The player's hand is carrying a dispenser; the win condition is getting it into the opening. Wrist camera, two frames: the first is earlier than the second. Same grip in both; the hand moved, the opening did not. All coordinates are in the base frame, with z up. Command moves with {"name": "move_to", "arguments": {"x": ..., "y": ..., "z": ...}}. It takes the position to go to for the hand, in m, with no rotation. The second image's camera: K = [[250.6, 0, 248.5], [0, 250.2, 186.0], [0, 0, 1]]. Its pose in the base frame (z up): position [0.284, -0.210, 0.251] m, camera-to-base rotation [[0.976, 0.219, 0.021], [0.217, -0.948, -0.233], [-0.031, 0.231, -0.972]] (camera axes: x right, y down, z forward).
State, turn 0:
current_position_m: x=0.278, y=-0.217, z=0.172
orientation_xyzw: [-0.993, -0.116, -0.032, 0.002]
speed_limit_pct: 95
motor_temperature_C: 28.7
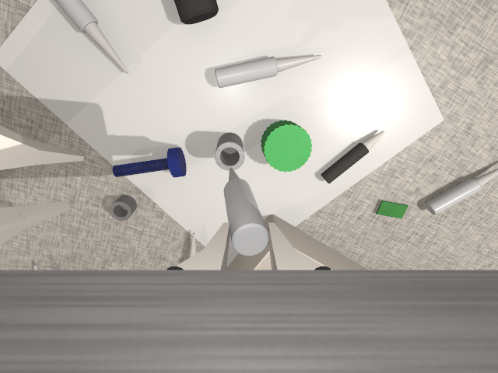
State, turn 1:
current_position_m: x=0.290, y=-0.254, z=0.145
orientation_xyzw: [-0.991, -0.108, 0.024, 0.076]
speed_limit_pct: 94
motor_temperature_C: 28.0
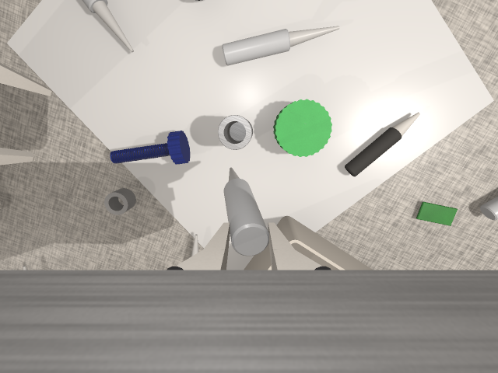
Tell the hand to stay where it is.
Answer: {"name": "move_to", "arguments": {"x": 0.290, "y": -0.254, "z": 0.145}}
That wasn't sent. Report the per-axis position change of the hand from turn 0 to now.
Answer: x=0.012, y=-0.037, z=-0.027
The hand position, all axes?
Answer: x=0.290, y=-0.254, z=0.145
